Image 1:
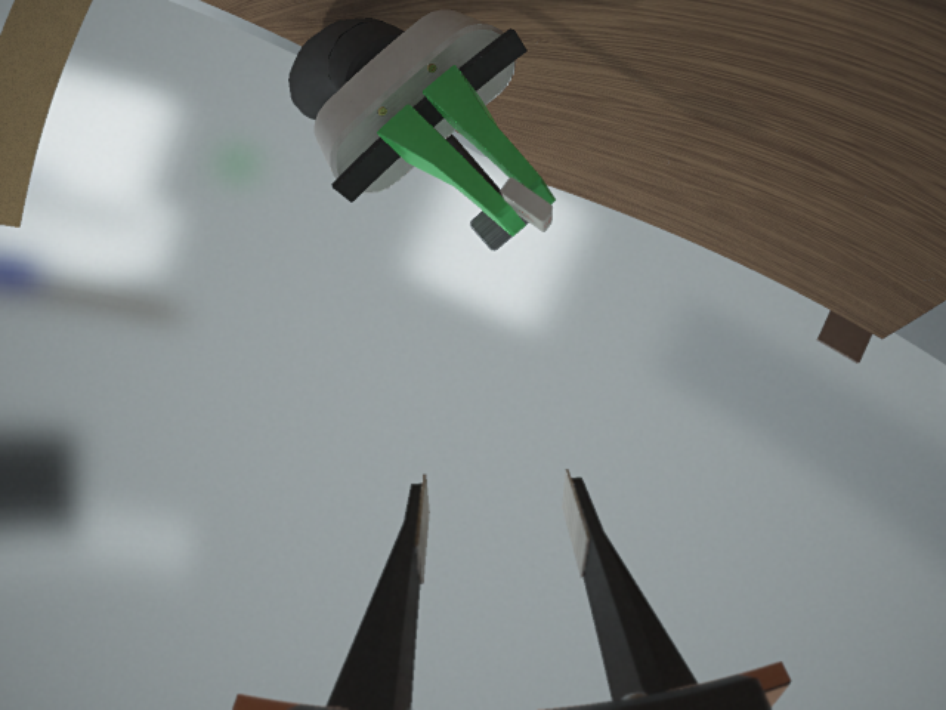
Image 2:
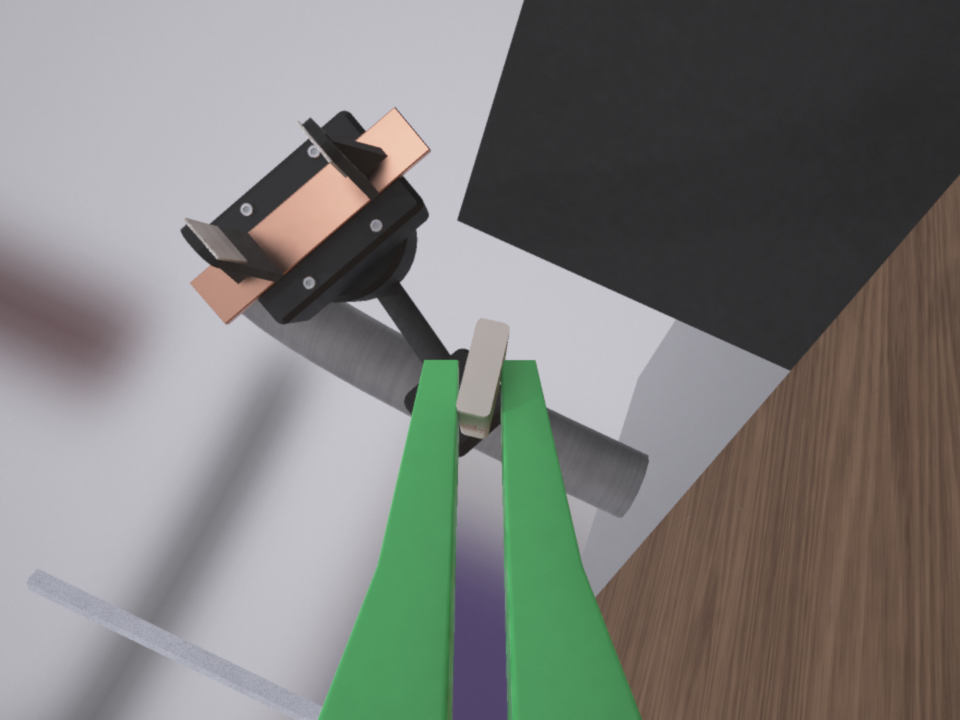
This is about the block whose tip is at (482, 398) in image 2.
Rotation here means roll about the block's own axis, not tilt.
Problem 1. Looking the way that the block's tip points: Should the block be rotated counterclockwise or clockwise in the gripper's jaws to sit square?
counterclockwise

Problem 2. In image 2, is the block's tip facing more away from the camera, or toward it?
away

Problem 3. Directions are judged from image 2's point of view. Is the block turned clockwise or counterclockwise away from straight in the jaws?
clockwise

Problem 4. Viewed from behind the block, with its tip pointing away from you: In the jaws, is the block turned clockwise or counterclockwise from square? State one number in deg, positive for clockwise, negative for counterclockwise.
13.4
